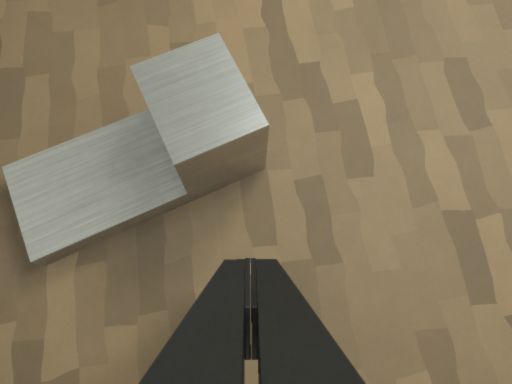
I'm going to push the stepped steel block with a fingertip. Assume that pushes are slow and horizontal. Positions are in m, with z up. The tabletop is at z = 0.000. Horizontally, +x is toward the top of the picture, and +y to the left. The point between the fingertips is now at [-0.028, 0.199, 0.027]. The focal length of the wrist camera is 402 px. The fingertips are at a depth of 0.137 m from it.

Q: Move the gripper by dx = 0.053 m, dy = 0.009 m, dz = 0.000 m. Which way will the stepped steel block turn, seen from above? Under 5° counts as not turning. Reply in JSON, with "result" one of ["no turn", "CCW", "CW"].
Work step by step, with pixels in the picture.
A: The push goes from [250, 279] to [227, 138].
In the picture, it goes mostly up.
The center of mass is at [168, 143]. Projected to the push's height, it's at [162, 129].
The push's line passes right of the center of mass.
Pushing up, right of the center of mass, turns it counterclockwise.
Answer: {"result": "CCW"}
